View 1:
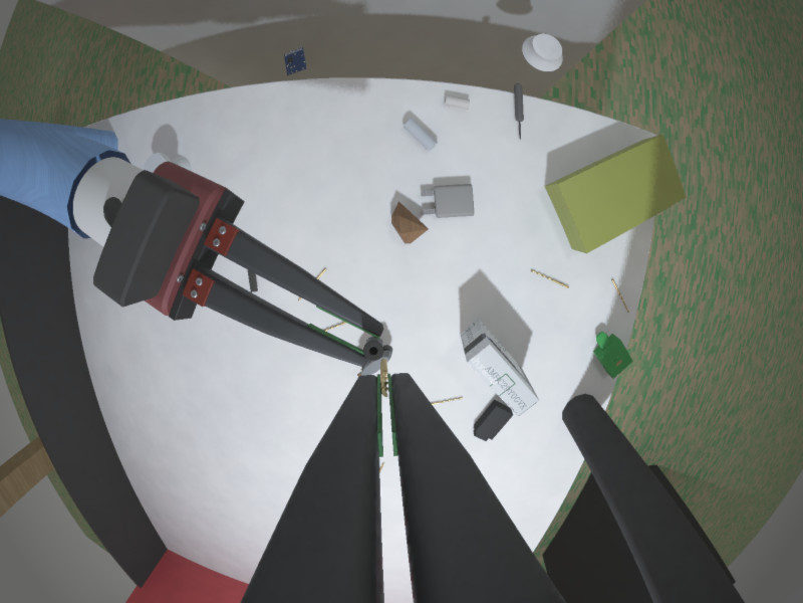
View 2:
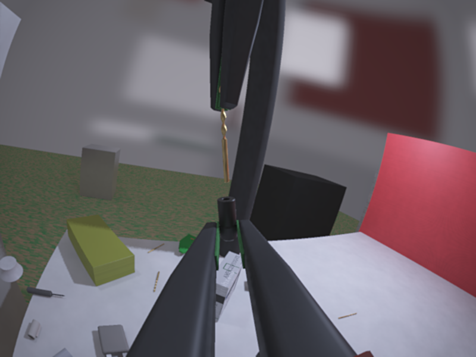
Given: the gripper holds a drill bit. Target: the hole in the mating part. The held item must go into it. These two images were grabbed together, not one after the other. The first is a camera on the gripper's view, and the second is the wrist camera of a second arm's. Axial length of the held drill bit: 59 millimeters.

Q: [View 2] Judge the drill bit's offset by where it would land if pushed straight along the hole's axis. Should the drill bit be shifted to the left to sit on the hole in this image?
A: Yes

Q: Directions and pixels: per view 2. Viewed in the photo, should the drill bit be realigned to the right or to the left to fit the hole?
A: Left

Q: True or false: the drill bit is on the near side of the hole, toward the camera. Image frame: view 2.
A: False

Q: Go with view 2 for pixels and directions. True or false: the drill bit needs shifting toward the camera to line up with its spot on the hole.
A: True
